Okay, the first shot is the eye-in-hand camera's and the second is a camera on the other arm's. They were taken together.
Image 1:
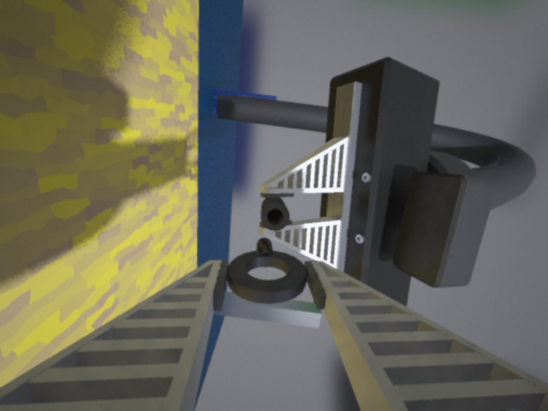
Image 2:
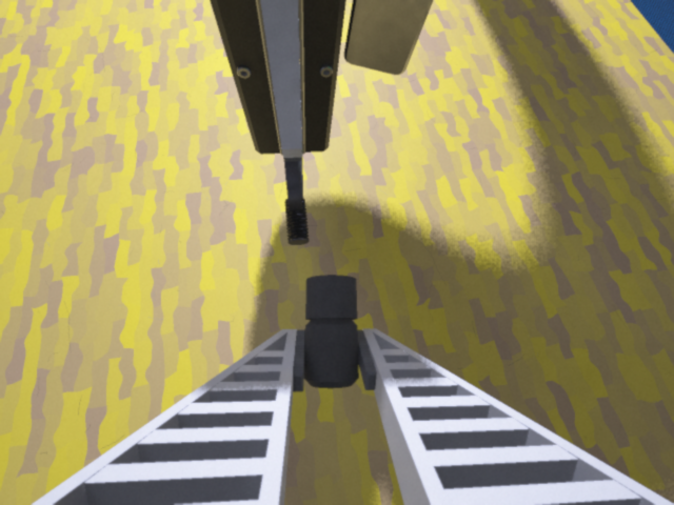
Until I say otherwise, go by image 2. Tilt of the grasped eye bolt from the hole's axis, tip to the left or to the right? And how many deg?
6 degrees right

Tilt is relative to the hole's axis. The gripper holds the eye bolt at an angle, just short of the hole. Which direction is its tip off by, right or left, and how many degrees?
Right, 6 degrees

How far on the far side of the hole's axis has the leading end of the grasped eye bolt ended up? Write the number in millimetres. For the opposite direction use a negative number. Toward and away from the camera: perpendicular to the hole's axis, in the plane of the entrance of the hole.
4

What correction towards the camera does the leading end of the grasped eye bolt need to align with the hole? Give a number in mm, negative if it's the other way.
4

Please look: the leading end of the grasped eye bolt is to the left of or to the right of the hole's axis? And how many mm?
9 mm left

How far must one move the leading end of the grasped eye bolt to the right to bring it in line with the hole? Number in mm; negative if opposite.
9

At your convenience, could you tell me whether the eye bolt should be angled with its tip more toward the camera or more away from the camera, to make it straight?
Toward

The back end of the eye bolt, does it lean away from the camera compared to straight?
No

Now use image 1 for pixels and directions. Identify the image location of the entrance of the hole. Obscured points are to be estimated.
(275,216)

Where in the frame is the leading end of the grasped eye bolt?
(264,244)

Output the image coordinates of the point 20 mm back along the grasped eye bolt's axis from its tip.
(267,272)

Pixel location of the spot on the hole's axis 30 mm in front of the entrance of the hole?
(280,238)

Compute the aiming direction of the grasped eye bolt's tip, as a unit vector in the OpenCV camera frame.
[-0.09, -0.27, 0.96]

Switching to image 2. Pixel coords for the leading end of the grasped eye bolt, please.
(298,242)

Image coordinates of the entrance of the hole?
(331,279)

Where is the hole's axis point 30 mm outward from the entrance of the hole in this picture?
(331,172)

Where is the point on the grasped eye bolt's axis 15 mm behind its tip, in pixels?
(294,191)

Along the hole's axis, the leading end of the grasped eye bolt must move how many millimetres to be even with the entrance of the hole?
11 mm

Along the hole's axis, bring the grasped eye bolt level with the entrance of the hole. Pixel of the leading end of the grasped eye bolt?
(297,282)

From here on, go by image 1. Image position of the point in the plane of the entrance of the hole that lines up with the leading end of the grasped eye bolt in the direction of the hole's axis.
(264,235)

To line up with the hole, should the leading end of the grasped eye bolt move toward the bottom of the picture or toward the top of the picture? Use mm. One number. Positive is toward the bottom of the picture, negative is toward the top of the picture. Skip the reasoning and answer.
-8

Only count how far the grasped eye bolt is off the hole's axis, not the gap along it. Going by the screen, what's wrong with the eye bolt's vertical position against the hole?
It's low
